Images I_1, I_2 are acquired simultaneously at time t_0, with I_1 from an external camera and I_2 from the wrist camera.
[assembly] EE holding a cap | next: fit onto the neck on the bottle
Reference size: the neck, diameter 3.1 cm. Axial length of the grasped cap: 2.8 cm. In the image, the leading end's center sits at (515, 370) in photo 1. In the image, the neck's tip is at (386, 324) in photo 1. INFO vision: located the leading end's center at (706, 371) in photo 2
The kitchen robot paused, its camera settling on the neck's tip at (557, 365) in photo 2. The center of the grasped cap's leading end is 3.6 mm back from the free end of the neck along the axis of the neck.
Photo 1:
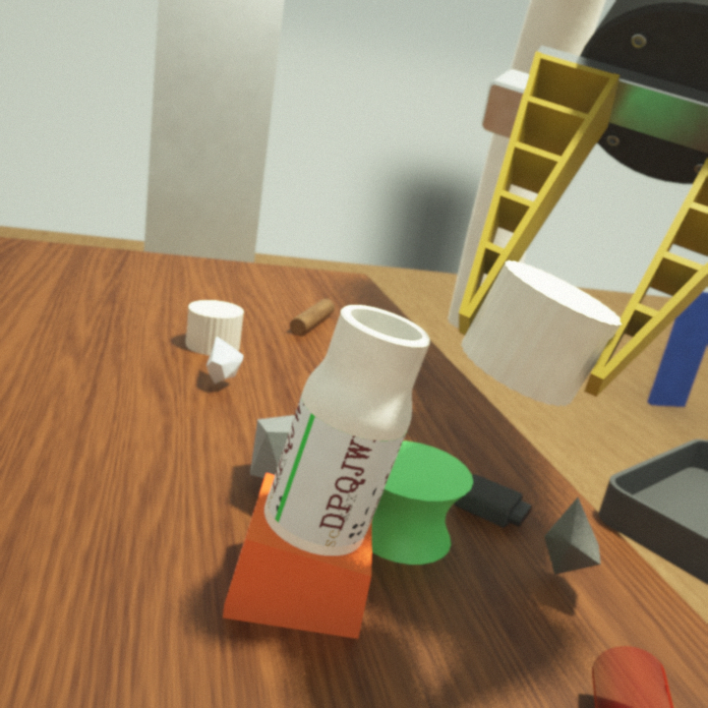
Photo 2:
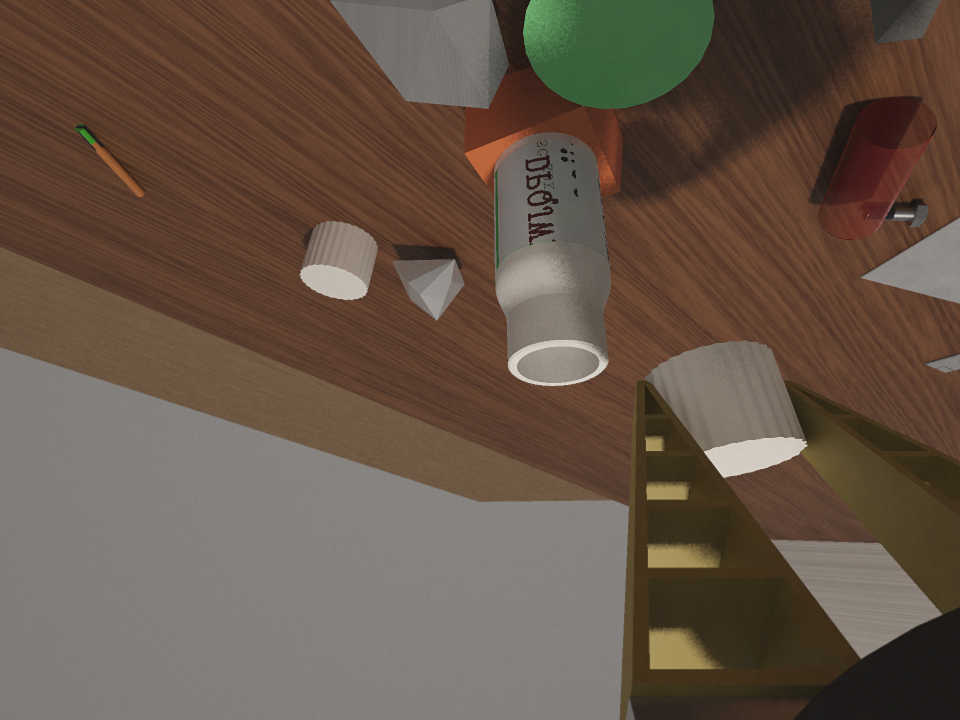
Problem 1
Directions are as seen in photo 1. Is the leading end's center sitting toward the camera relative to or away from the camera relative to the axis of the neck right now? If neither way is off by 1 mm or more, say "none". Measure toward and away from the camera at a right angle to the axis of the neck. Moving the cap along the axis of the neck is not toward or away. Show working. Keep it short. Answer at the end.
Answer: Photo 1: leading end at (515, 370), neck at (386, 324)
Photo 2: leading end at (706, 371), neck at (557, 365)
Let g be the gap along the axis, d the offset away from photo 1's camera, and s the offset to the right in photo 1
s ≈ 43.4 mm
In photo 1 it looks 0.2 mm out along the axis: 0.96 g + 0.27 d - 0.03 s = 0.2
In photo 2 it looks 4.5 mm out along the axis: 0.9 g - 0.44 d - 0.05 s = 4.5
Solving: g = 3.7 mm, d = -7.6 mm
Final answer: toward
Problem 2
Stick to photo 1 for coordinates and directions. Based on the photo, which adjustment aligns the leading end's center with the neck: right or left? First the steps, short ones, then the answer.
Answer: Leading end at (515, 370), neck at (386, 324)
Gap along the axis ≈ 3.6 mm
Pushed straight on, it lands at (511, 380)
Its miss has a component of 136.8 px right
Scale that way ≈ 3.15 px/mm
Offset = 136.8 / 3.15 = 43.4 mm
Final answer: left
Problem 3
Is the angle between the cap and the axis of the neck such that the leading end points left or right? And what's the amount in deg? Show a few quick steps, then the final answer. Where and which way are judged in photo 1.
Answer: Leading end at (515, 370)
20 mm back along its center line: (549, 314)
If it were straight, that would be at (542, 311)
The difference has a component of 7.4 px right
At about 3.42 px/mm, that's 7.4 / 3.42 = 2.2 mm
Its rear end leans asin(2.2 / 20) = 6° that way, so its leading end points left
Final answer: 6° left
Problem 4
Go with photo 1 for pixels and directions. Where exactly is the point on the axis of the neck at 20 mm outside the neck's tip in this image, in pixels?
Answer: (407, 267)
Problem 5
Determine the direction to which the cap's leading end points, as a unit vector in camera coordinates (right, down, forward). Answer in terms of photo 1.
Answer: [-0.41, 0.84, 0.36]
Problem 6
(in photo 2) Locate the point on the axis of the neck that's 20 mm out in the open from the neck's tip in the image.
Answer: (561, 426)
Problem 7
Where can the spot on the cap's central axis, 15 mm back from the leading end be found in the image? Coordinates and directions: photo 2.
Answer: (721, 417)
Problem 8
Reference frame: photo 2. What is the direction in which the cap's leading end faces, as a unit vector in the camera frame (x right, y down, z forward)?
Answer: [-0.11, -0.88, 0.45]
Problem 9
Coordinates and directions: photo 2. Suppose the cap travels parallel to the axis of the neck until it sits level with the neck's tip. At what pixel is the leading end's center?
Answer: (704, 360)
